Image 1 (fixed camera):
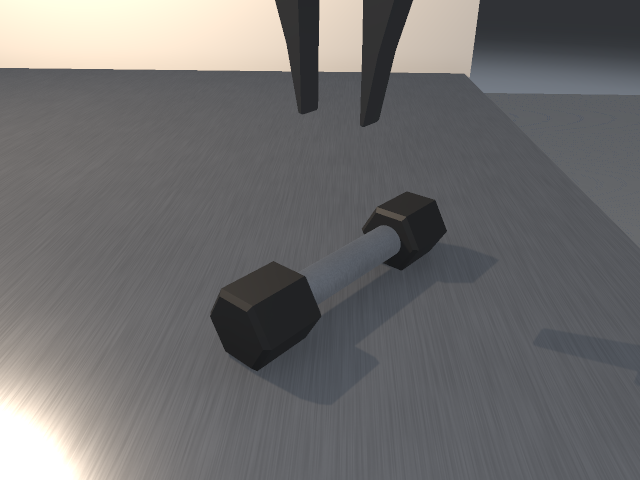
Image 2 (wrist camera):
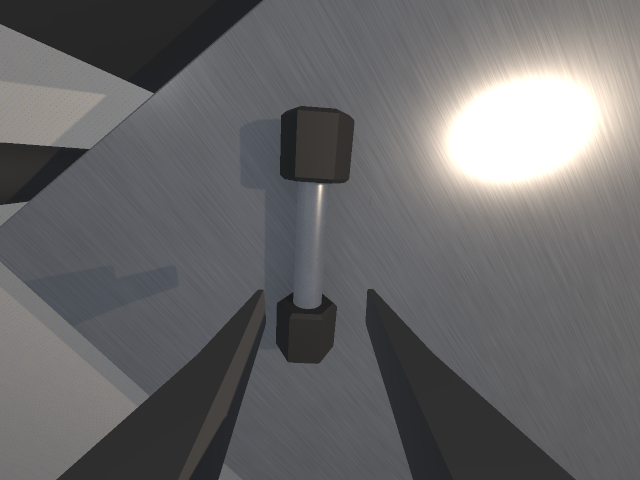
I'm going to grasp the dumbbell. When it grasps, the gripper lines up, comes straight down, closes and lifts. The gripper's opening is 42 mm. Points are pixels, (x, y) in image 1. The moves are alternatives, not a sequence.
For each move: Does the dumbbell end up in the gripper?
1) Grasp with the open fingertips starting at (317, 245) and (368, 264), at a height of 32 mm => No.
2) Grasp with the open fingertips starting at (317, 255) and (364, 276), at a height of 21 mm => Yes.
